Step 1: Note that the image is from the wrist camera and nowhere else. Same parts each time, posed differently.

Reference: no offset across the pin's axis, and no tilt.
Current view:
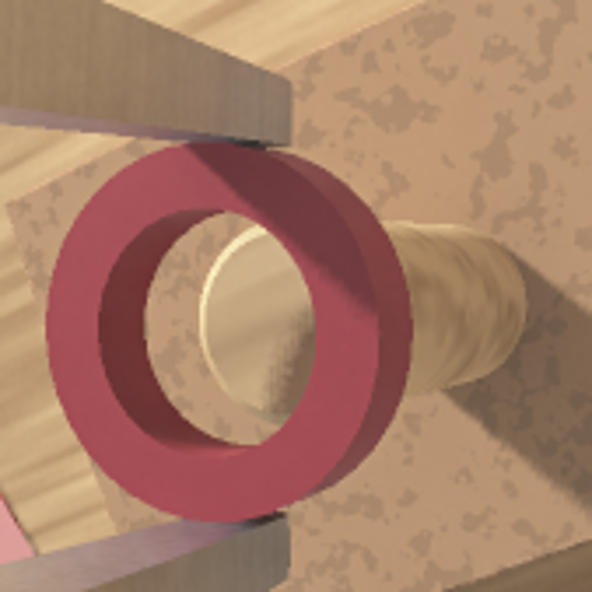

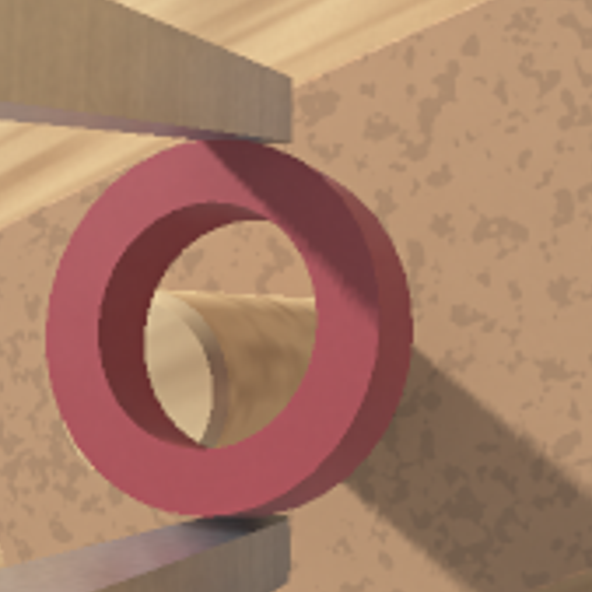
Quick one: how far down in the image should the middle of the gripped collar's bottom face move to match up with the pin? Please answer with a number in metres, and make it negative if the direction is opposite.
0.0044
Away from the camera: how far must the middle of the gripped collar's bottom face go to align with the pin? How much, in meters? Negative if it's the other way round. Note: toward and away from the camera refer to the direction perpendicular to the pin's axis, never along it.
0.0153

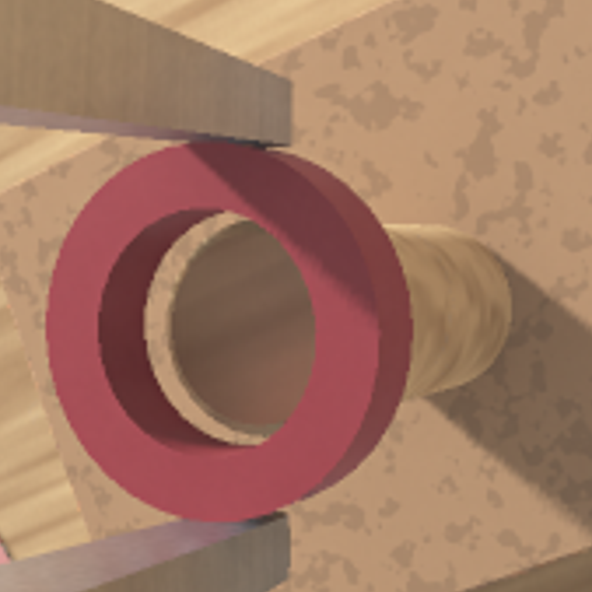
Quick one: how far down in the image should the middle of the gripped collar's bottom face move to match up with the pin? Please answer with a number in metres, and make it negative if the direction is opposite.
0.0002
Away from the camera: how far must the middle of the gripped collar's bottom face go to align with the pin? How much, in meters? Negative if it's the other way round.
0.0001

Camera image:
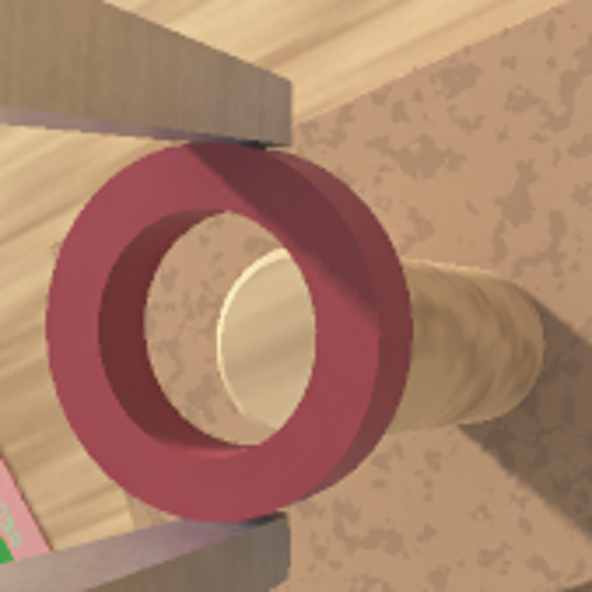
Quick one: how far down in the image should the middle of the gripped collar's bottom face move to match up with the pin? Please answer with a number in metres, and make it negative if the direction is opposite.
0.0014
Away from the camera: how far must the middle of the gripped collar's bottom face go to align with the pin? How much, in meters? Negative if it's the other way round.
0.0025

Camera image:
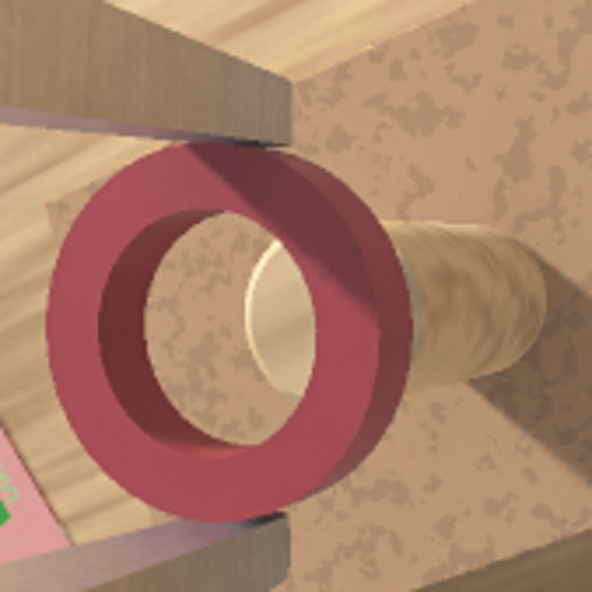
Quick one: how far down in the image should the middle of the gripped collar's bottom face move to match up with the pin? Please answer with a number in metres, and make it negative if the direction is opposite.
-0.0002
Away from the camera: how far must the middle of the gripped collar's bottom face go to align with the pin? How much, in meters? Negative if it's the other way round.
0.0003

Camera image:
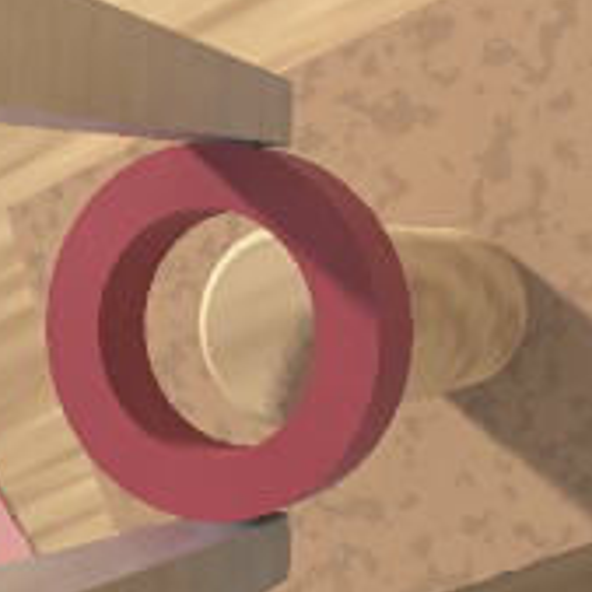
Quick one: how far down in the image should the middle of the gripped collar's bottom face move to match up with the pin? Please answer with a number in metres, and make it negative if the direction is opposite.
0.0004
